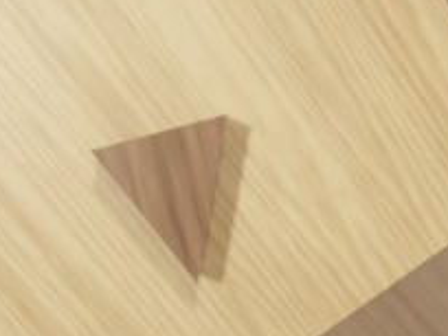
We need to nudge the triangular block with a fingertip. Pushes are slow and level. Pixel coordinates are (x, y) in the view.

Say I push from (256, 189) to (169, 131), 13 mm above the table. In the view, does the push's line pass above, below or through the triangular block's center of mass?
Above it

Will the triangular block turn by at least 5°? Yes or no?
Yes
